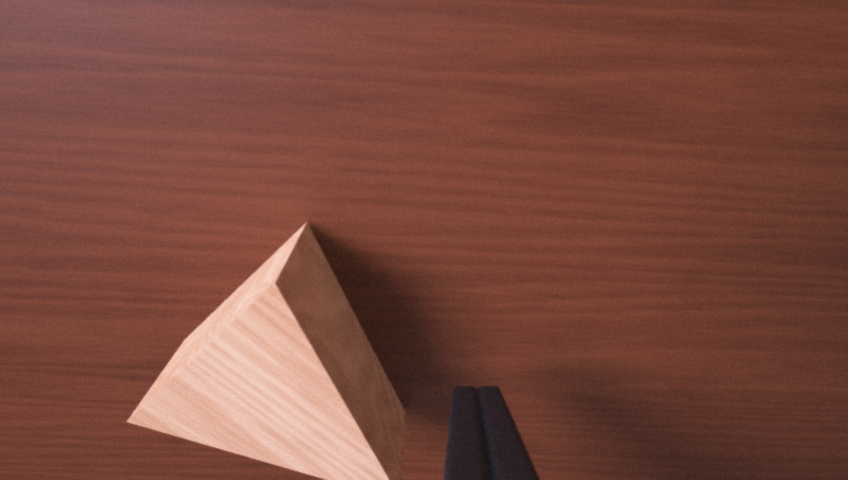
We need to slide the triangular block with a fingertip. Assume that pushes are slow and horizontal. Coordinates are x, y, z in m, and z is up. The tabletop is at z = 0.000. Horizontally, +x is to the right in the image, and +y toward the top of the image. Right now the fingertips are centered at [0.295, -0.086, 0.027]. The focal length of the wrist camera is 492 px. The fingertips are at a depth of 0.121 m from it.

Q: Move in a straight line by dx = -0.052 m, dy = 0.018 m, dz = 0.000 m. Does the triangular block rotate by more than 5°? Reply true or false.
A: true
